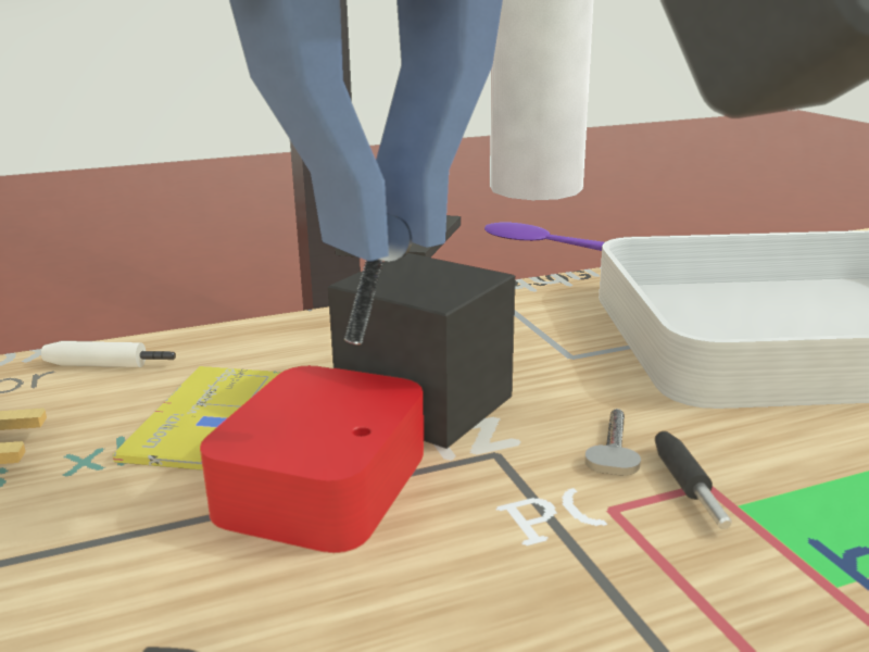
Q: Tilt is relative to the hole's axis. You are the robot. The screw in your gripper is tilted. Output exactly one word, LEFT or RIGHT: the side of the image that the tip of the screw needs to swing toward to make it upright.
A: RIGHT
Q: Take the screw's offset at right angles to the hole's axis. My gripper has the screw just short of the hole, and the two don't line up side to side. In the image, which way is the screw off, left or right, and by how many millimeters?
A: Left, 1 mm
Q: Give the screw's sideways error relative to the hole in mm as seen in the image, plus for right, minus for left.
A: -1 mm
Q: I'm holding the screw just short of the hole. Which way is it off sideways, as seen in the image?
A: Left.
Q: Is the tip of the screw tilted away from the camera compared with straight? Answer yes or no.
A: no
